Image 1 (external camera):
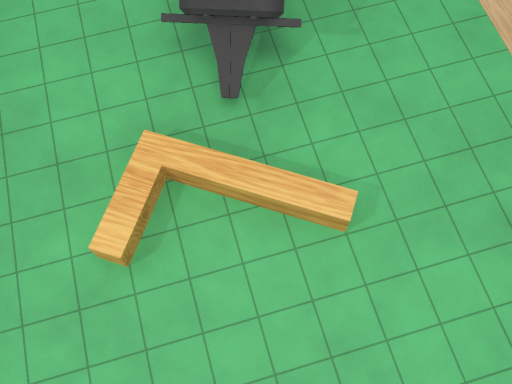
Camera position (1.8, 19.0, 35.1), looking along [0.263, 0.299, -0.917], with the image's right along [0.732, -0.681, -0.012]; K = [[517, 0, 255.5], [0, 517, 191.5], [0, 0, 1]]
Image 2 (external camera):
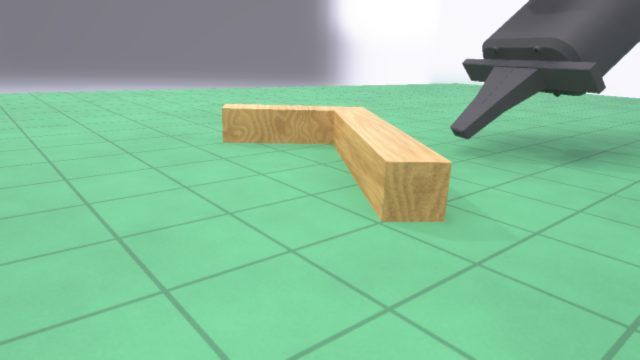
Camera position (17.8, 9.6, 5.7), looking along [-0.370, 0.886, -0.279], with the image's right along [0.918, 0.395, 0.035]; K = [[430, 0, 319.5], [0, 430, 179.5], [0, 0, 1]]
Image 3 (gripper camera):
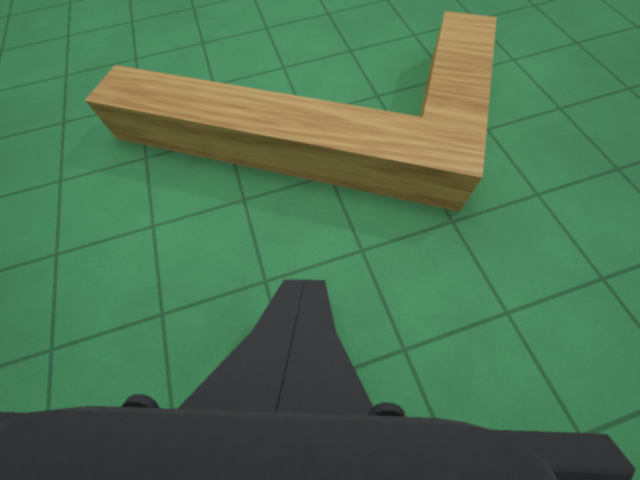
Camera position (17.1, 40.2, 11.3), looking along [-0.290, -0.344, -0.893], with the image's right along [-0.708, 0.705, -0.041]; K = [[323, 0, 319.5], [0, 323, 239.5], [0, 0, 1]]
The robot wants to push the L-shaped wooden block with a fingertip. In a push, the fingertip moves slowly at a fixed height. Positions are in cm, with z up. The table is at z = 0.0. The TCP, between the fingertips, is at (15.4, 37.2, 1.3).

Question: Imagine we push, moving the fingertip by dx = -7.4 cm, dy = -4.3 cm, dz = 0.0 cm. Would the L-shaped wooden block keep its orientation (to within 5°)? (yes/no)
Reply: no

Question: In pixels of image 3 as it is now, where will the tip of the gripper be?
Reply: (358, 105)

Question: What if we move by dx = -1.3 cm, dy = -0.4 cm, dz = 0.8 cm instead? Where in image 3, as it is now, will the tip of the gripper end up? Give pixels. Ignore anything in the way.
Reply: (323, 243)
